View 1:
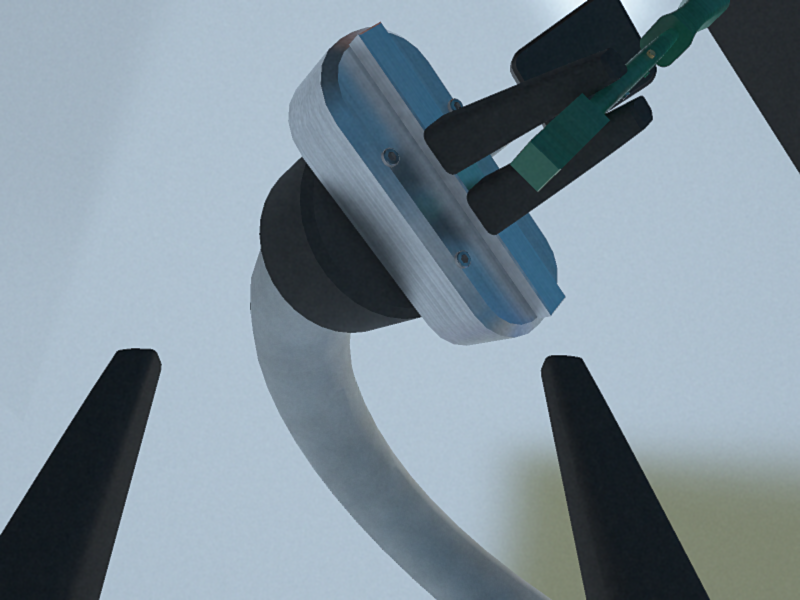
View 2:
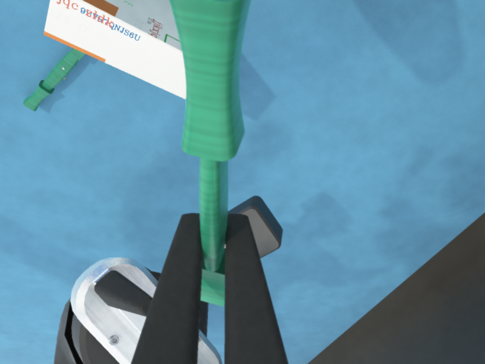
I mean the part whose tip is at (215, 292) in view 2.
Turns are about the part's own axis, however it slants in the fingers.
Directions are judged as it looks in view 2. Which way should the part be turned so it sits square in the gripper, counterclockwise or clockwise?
Counterclockwise
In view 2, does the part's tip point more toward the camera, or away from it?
Away
